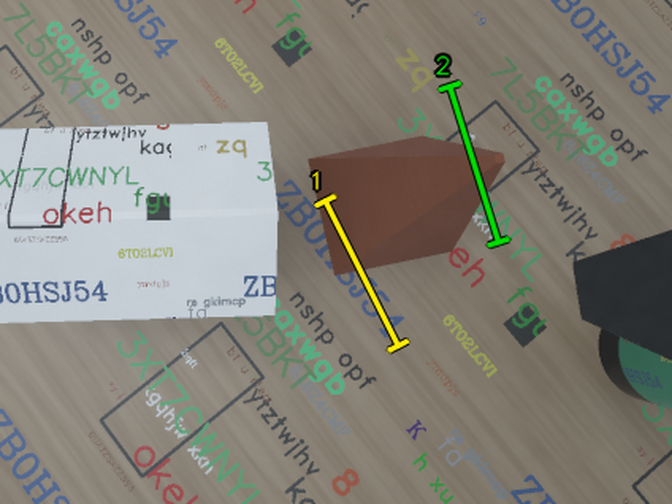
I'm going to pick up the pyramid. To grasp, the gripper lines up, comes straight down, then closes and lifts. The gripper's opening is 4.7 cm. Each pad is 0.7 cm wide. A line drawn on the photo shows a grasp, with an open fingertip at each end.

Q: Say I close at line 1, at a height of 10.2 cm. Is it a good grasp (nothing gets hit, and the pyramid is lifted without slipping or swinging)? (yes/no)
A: no
